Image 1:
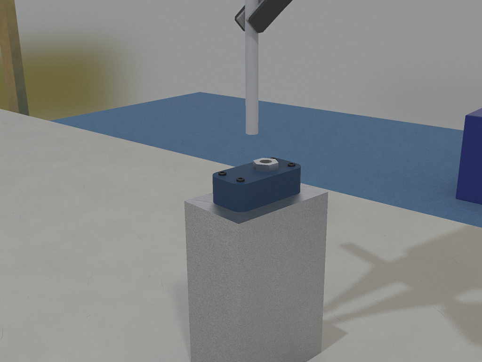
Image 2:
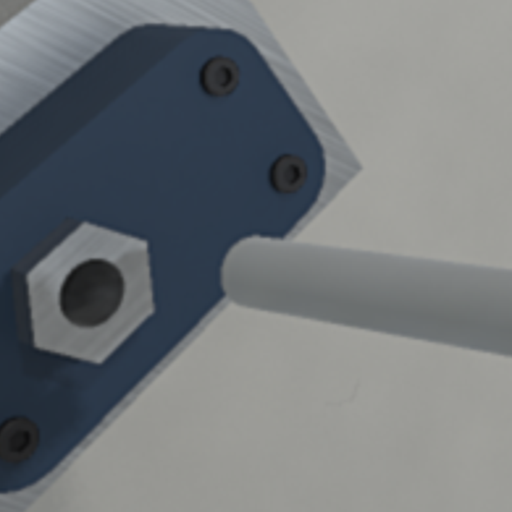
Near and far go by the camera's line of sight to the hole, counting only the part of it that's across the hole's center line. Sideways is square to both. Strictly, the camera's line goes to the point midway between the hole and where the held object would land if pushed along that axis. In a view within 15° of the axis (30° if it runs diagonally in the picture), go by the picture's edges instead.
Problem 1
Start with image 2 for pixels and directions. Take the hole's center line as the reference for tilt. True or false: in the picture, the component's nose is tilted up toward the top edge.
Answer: False
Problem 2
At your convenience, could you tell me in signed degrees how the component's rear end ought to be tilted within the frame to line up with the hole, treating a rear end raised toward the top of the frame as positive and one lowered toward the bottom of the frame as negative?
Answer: -3.2°
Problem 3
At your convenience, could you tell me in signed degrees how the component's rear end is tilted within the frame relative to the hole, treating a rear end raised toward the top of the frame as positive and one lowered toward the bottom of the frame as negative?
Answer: +3.2°
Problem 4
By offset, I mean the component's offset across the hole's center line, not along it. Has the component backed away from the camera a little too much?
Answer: Yes
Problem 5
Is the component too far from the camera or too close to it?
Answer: Too far from the camera, by 5.8 mm.
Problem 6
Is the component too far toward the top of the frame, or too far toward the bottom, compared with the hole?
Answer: Too far toward the top
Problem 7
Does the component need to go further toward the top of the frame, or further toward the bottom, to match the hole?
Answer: Further toward the bottom
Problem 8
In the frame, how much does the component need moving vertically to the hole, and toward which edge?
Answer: 6.1 mm, toward the bottom edge
